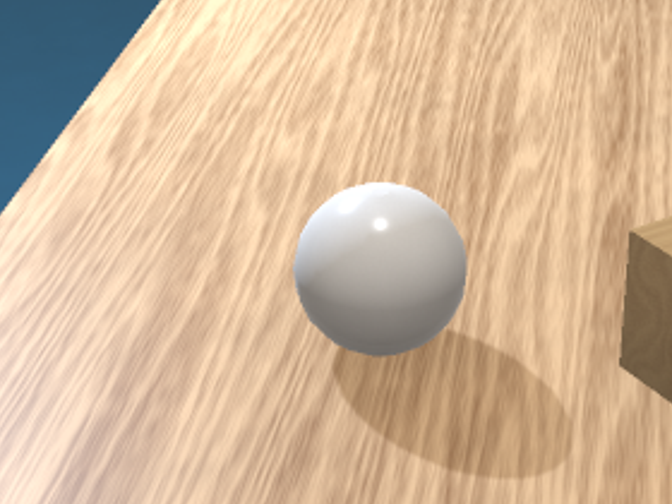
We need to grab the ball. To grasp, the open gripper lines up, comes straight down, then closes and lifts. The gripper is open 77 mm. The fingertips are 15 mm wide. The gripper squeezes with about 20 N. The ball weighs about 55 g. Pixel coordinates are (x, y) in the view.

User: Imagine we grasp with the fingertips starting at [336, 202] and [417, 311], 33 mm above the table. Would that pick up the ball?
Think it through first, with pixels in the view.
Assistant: Way in: clear.
The fingers overlap it by 23 mm from their tips.
Width at the pads: 54 mm
Once gripped, the pads press on it about 10° from head-on.
Weight: about 55 g
Center of mass: [380, 269], 2 mm horizontally from the middle of where it's gripped
The pads can hold that.
Answer: Yes
